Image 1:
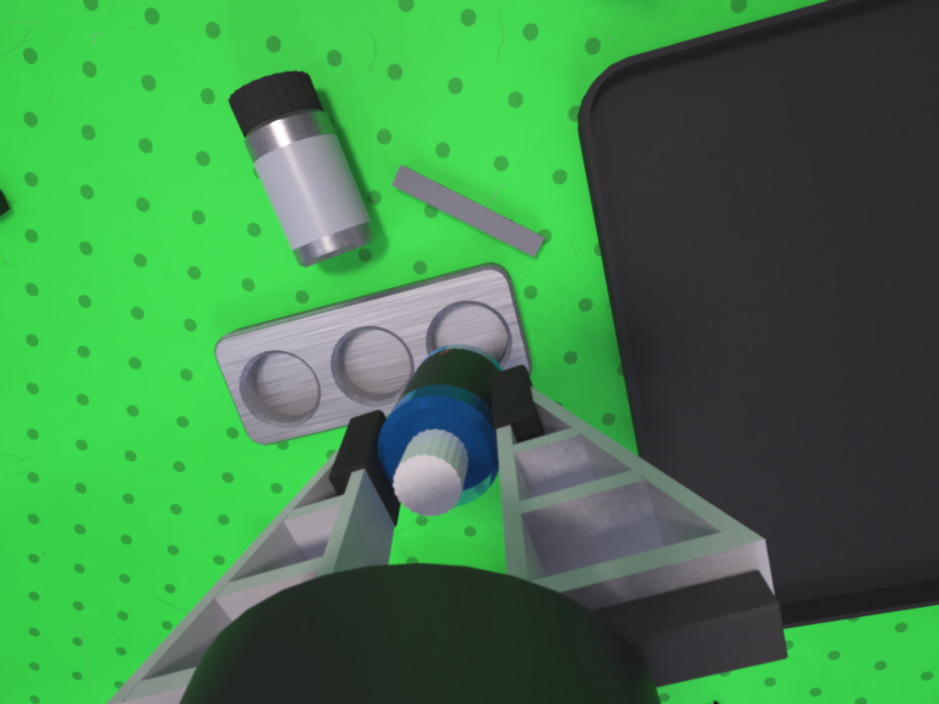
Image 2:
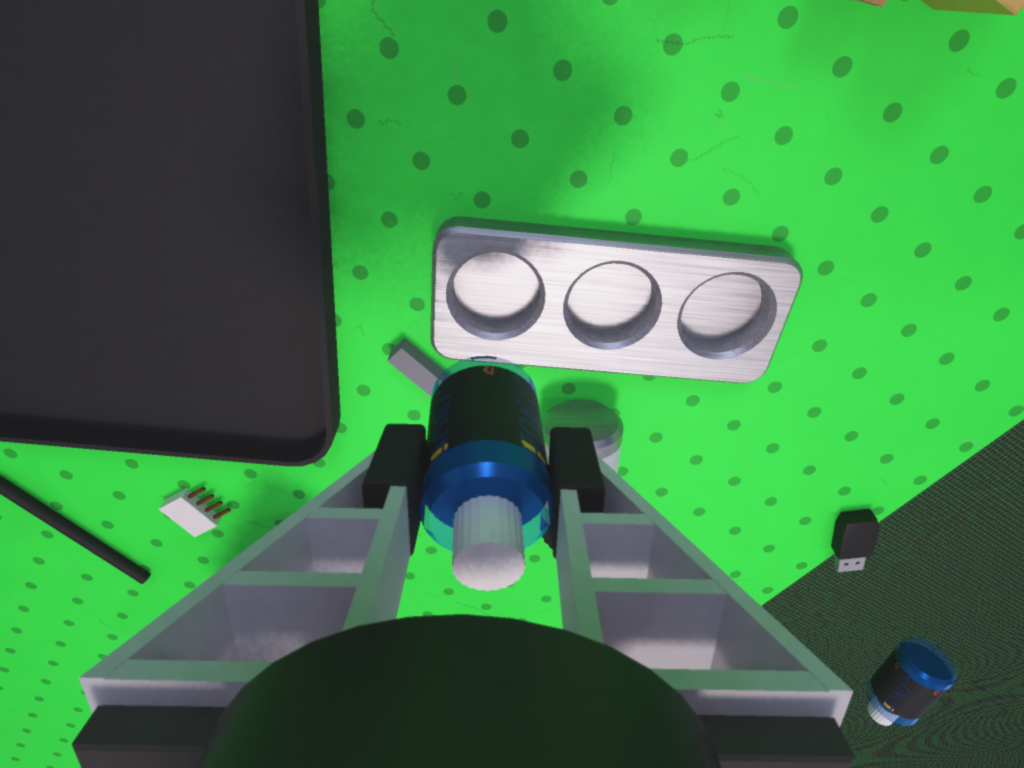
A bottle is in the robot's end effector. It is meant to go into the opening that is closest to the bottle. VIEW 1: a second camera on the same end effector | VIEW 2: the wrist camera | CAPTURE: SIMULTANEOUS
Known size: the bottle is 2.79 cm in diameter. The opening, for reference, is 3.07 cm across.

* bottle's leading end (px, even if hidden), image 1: (461, 387)
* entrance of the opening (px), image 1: (468, 343)
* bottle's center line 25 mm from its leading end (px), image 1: (449, 421)
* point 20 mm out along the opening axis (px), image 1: (465, 357)
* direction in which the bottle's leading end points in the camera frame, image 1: [0.11, -0.29, 0.95]
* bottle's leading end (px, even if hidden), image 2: (484, 396)
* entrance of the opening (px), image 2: (495, 296)
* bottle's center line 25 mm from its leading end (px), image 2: (485, 458)
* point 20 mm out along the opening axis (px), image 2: (494, 324)
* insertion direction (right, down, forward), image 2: [0.00, -0.56, 0.83]
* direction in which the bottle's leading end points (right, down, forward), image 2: [-0.05, -0.56, 0.83]
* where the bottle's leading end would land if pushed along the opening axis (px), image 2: (491, 300)
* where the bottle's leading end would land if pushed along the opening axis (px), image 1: (471, 338)
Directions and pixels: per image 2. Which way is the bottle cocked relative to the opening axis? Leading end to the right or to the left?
left
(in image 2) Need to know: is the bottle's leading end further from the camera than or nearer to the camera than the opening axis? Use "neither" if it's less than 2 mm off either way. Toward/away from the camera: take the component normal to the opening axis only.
neither
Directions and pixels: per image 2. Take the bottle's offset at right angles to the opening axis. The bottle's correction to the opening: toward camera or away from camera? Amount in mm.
Toward camera, 1.5 mm.
